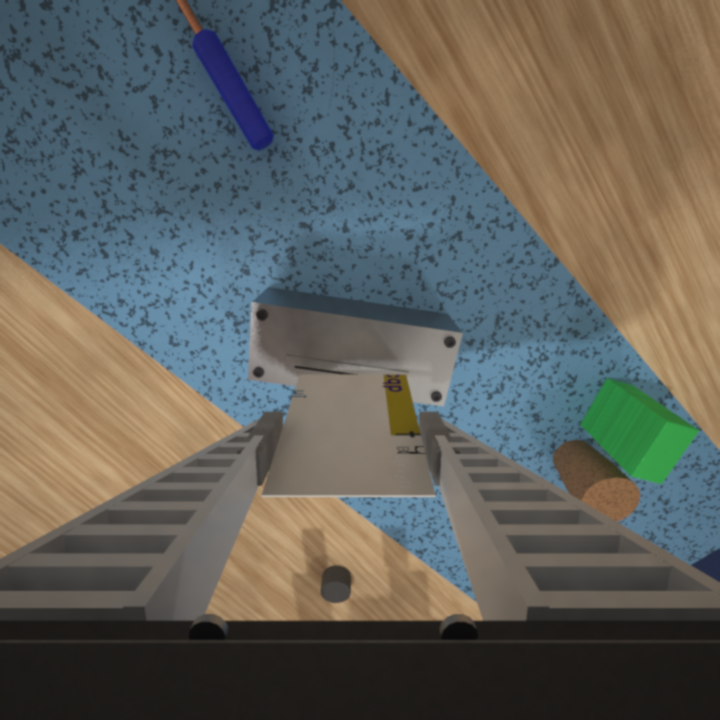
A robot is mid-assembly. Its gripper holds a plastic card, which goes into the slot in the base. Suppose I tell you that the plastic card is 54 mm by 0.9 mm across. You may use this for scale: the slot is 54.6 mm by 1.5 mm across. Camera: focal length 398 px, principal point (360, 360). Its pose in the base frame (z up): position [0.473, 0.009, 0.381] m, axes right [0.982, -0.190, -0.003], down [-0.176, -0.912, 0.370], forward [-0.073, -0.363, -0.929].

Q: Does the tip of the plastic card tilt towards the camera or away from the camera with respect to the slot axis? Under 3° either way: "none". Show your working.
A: If it were straight, the plastic card would be seen about 24° from end-on
It's seen about 26° from end-on
Its tail end leans 26 - 24 = 2° away from the camera, so its tip points towards the camera
Answer: none
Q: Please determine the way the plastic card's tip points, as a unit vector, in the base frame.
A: [0.00, 0.04, -1.00]
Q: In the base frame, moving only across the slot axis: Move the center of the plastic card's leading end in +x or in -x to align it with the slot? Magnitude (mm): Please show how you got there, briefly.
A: Move right ≈ -3.2 mm, along [0.97, -0.26, 0.00]
Move away from the camera ≈ 2.1 mm, along [-0.26, -0.97, 0.00]
x: -3.2 × 0.97 + 2.1 × -0.26 = -3.6 mm
Answer: -x, 3.6 mm
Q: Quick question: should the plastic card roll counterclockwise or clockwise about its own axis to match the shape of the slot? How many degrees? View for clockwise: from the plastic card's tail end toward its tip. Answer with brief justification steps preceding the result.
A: Across its tip, its midline runs from (302, 375) to (403, 375)
Matched to the slot, that would run from (302, 368) to (402, 381)
So it's rolled about 9° counterclockwise
Answer: clockwise, 9°
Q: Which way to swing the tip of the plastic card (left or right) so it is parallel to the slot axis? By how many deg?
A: 0°
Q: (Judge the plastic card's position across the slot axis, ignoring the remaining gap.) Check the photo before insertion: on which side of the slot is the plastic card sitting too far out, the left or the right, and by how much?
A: The right, 3.2 mm
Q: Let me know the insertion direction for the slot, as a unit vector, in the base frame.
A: [0.00, 0.00, -1.00]
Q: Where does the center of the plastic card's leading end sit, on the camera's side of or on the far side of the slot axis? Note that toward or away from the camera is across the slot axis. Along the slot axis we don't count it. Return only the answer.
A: camera's side
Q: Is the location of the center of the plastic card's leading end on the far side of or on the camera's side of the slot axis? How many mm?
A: camera's side, 2.1 mm
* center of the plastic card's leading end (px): (352, 375)
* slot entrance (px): (346, 374)
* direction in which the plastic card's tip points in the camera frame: [0.00, -0.40, 0.92]
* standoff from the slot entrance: 5.6 mm
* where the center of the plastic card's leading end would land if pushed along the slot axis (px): (353, 370)
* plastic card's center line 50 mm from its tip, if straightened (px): (350, 426)
